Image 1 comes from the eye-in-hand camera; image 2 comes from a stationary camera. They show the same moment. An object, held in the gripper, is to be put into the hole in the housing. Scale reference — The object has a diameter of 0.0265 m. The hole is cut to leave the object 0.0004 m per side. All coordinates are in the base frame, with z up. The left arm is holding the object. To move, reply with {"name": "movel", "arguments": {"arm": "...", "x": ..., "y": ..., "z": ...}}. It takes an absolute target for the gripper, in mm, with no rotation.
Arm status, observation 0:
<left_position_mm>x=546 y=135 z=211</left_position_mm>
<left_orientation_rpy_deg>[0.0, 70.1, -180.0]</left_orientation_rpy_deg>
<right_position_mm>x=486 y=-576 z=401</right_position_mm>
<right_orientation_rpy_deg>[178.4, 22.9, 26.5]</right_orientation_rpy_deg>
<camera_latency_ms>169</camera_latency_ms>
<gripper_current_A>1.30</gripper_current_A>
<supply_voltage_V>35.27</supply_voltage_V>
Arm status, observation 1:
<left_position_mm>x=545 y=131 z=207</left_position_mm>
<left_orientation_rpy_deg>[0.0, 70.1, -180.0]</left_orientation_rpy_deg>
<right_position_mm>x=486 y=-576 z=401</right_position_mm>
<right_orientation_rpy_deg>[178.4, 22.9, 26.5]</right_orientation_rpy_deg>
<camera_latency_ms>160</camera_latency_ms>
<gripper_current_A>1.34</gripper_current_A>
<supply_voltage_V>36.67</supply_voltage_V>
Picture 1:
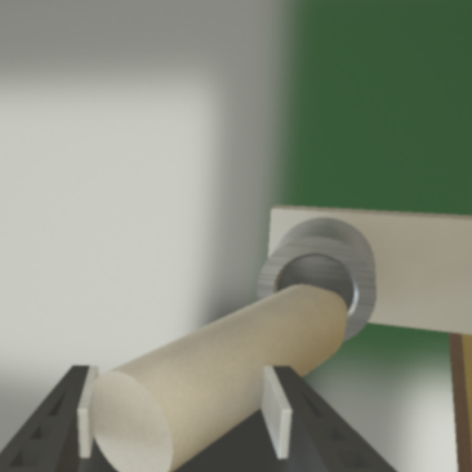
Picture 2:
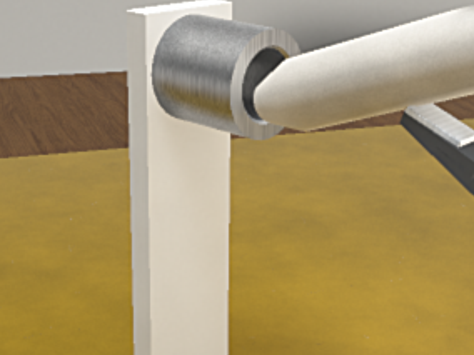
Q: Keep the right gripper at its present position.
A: {"name": "movel", "arguments": {"arm": "right", "x": 486, "y": -576, "z": 401}}
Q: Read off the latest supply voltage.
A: 36.67 V
